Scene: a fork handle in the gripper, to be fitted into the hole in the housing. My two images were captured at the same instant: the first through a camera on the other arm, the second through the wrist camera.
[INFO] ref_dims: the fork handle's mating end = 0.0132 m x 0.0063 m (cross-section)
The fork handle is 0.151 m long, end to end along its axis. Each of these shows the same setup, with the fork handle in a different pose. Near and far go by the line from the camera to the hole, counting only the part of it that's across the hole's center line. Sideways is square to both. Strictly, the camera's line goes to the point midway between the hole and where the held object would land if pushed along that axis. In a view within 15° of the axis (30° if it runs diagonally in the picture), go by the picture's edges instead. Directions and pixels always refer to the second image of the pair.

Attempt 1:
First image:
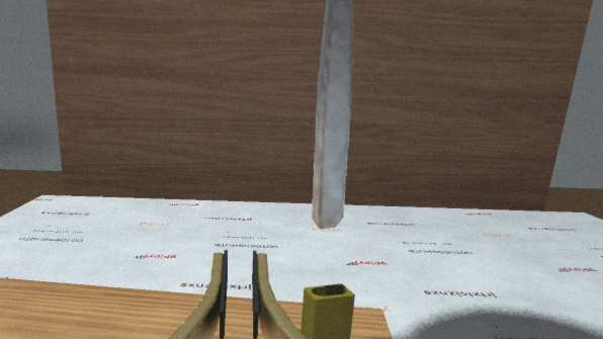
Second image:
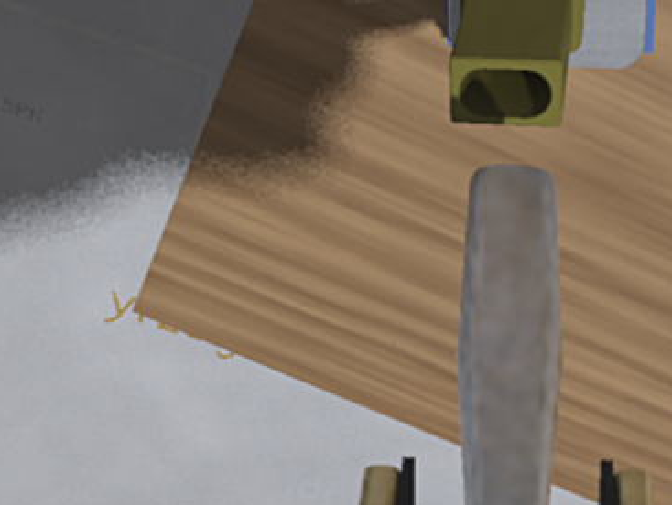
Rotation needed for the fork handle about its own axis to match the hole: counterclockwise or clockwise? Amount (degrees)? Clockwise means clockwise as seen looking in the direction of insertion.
3 deg counterclockwise
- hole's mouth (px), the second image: (505, 93)
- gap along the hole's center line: 28.8 mm

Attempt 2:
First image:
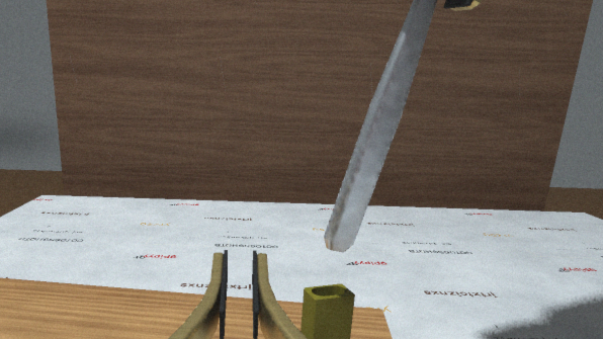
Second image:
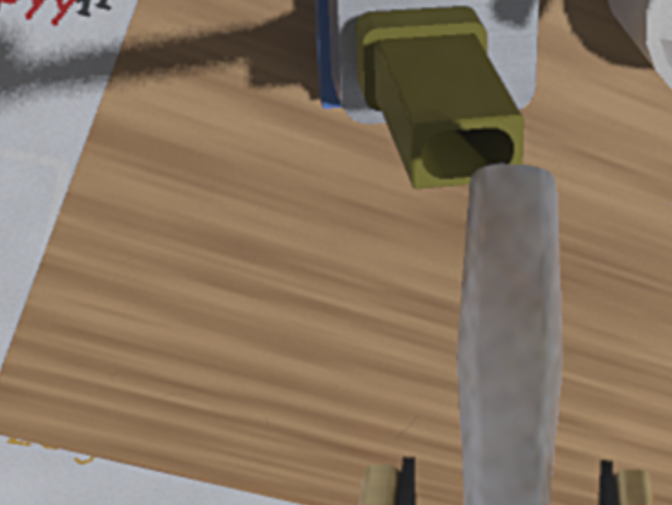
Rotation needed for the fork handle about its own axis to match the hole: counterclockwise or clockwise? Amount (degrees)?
0 deg
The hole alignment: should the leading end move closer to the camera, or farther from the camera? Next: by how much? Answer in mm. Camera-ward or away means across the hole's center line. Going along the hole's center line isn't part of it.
4.4 mm farther
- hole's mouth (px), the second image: (468, 153)
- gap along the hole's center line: 21.0 mm
